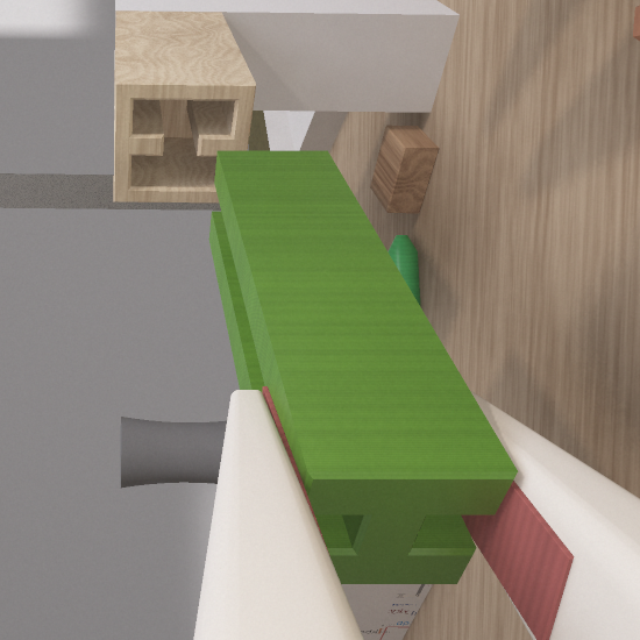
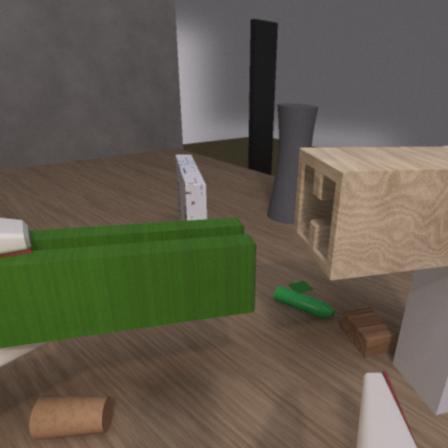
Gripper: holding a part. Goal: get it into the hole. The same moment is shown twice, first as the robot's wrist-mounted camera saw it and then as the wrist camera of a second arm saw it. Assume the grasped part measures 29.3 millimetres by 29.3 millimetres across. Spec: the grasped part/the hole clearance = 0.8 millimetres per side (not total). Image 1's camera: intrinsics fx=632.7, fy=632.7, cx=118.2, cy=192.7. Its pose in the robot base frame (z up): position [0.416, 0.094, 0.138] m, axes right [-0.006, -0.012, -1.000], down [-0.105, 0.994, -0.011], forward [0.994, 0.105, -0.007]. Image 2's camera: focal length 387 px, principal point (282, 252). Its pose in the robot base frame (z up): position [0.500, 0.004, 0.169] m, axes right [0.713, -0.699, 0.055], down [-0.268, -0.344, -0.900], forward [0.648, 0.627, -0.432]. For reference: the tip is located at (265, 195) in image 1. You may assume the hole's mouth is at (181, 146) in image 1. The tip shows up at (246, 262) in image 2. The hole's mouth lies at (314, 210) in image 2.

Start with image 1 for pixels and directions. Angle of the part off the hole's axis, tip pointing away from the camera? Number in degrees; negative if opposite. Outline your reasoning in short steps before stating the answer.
Tip at (265, 195)
50 mm back along its center line: (311, 321)
If it were straight, that would be at (311, 321)
The difference has a component of 0.0 px farther from the camera
At about 3.4 px/mm, that's 0.0 / 3.4 = 0.0 mm
Its back end leans asin(0.0 / 50) = 0° that way
Answer: 0

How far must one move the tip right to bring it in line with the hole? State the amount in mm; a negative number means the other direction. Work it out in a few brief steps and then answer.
Tip at (265, 195), hole at (181, 146)
Gap along the axis ≈ 27.8 mm
Pushed straight in, it lands at (247, 148)
Its miss has a component of 64.0 px right
Scale that way ≈ 3.21 px/mm
Offset = 64.0 / 3.21 = 19.9 mm
Answer: -19.9

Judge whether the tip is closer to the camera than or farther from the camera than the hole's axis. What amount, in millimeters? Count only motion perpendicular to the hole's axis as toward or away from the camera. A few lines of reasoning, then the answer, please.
Image 1: tip at (265, 195), hole at (181, 146)
Image 2: tip at (246, 262), hole at (314, 210)
Let g be the gap along the axis, d the offset away from image 1's camera, and s the offset to the right in image 1
s ≈ 20.0 mm
In image 1 it looks 17.6 mm out along the axis: 0.47 g + 0.88 d - 0.09 s = 17.6
In image 2 it looks 28.7 mm out along the axis: 0.92 g + 0.39 d + 0.01 s = 28.7
Solving: g = 28.0 mm, d = 7.1 mm
Answer: 7.1 mm farther

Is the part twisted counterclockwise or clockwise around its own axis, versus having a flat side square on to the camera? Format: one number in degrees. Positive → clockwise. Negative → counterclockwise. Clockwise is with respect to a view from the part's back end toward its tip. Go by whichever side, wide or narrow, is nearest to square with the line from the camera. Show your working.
Across its tip, its midline runs from (215, 195) to (315, 195)
Square to the camera, that would run from (217, 212) to (314, 178)
So it's rolled about 24° clockwise
Answer: 24
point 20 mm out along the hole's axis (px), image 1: (186, 179)
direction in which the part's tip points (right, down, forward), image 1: [0.00, -0.53, 0.85]
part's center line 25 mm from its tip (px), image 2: (184, 269)
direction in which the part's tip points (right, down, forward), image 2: [0.95, -0.09, 0.31]
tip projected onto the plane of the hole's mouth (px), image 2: (309, 256)
